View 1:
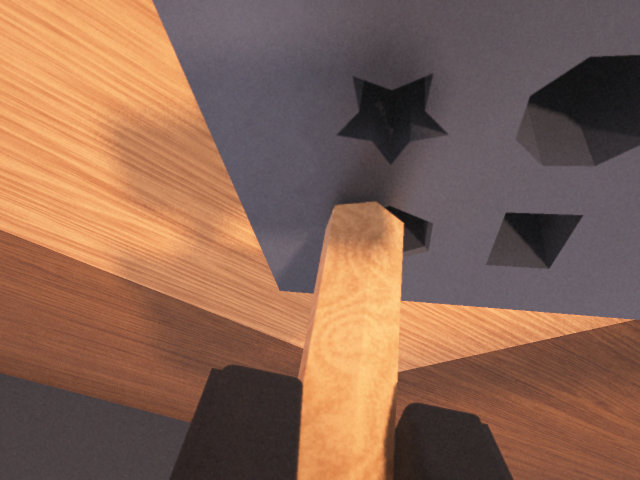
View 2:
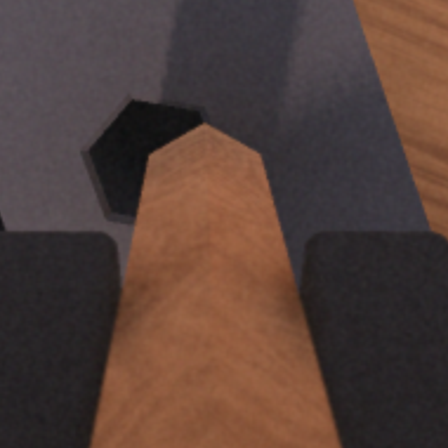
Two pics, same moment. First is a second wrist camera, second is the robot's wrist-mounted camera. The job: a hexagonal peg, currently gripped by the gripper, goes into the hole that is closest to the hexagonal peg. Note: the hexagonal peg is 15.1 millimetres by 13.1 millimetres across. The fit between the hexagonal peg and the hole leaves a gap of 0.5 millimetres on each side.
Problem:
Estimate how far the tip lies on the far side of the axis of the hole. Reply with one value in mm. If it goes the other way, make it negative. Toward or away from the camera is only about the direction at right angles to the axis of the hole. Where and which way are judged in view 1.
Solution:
-3.9

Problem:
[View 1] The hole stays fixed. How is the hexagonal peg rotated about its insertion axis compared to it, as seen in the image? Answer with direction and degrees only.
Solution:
clockwise 20 degrees

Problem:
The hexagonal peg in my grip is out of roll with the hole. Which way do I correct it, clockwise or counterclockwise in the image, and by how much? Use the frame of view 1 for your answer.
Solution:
Counterclockwise, by 20°.

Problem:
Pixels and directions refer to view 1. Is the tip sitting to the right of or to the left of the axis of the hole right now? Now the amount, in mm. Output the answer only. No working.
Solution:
5.1 mm left

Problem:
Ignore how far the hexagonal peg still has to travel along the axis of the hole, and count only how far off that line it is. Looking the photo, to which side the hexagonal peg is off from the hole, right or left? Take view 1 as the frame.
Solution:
Left
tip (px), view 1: [363, 222]
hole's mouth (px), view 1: [389, 236]
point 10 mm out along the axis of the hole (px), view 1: [386, 279]
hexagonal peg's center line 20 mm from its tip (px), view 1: [352, 319]
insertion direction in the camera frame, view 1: [0.16, -0.80, 0.58]
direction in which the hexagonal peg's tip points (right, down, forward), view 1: [0.16, -0.80, 0.58]
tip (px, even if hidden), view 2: [204, 183]
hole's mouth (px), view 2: [155, 164]
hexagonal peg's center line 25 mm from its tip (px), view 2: [207, 260]
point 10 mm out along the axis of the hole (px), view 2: [150, 188]
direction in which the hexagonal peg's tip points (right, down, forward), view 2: [-0.02, -0.10, 0.99]
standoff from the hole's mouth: 0.2 mm
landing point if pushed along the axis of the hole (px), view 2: [204, 183]
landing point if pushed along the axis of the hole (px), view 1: [364, 221]

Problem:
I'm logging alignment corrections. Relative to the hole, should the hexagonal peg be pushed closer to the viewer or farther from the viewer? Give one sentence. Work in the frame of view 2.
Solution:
It should be pushed closer to the viewer.
